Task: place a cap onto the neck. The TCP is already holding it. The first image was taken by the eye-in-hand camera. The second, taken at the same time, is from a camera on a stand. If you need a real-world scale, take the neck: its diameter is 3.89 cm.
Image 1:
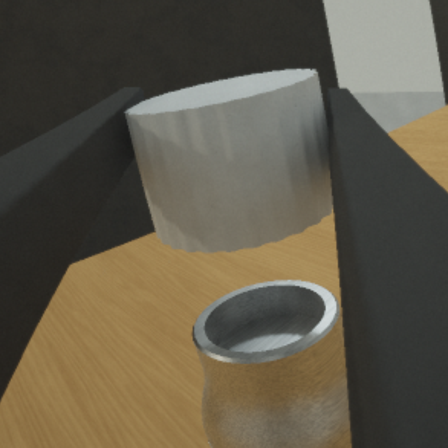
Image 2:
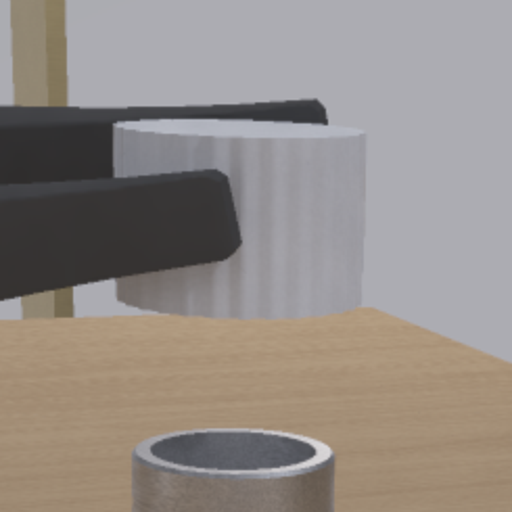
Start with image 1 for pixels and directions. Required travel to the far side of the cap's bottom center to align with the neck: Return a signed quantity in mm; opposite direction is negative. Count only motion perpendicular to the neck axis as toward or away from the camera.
-1

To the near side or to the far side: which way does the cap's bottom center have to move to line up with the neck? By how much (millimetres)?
near side, 1 mm

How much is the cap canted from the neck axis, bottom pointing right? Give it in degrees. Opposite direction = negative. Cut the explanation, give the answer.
0

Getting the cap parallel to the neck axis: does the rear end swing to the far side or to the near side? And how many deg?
0 degrees
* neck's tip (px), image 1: x=264, y=315
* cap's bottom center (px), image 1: x=247, y=211
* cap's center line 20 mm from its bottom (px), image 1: x=229, y=131
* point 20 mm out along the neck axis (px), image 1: x=247, y=248
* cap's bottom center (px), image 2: x=239, y=299
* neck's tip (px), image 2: x=233, y=450
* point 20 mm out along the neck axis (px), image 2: x=234, y=345
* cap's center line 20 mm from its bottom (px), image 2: x=240, y=186
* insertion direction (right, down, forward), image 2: [-0.03, 0.93, 0.36]
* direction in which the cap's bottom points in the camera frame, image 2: [-0.03, 0.93, 0.36]
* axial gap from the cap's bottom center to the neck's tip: 29 mm
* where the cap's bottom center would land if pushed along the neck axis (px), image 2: x=239, y=453
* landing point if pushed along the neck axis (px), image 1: x=272, y=310
